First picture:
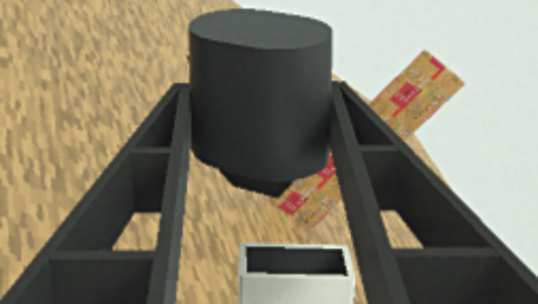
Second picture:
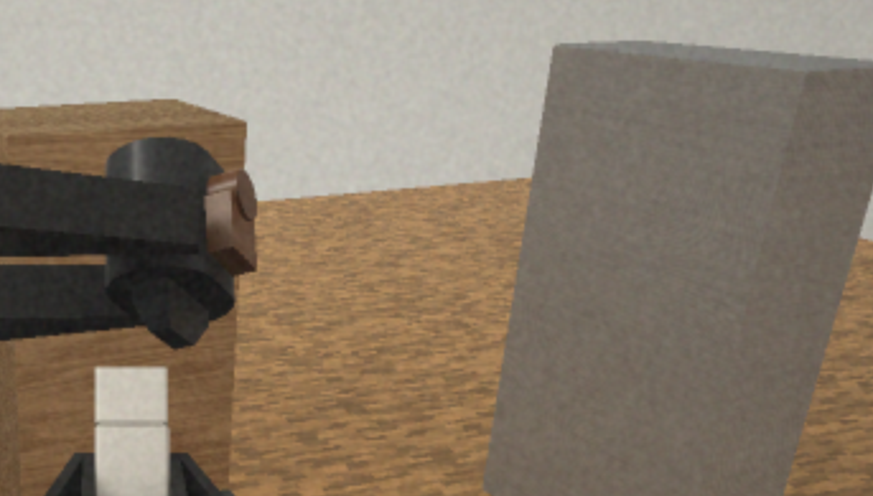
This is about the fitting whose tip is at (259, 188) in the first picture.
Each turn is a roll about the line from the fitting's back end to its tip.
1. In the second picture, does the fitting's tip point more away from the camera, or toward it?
Toward
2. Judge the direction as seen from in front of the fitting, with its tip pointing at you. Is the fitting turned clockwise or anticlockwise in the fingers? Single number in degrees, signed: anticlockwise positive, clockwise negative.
29
